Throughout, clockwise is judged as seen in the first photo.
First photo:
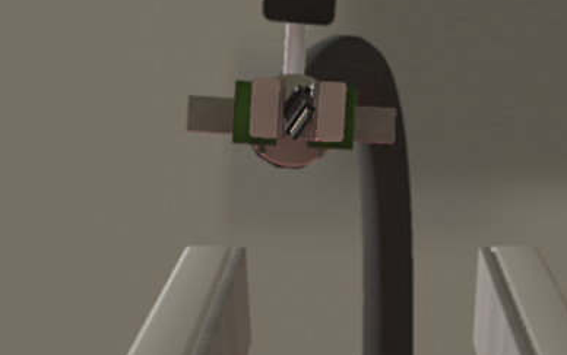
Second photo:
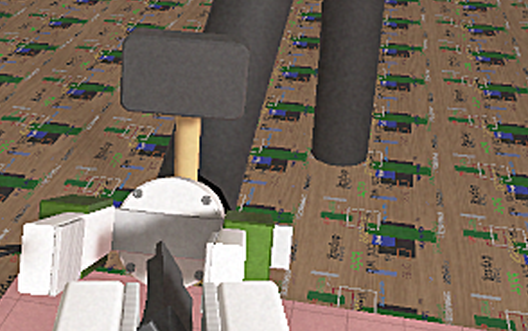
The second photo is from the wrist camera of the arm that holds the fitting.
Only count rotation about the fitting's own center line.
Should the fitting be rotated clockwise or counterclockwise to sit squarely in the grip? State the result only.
counterclockwise
